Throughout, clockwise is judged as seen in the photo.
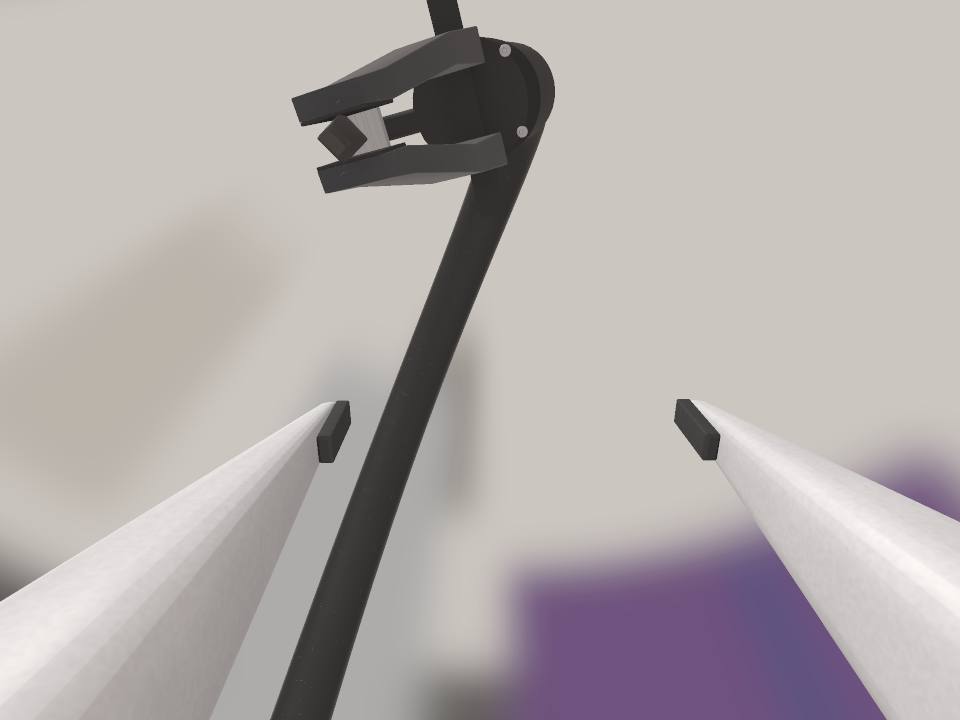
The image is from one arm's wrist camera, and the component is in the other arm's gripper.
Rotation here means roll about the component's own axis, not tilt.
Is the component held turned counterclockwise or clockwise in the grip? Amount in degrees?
Counterclockwise, 29°
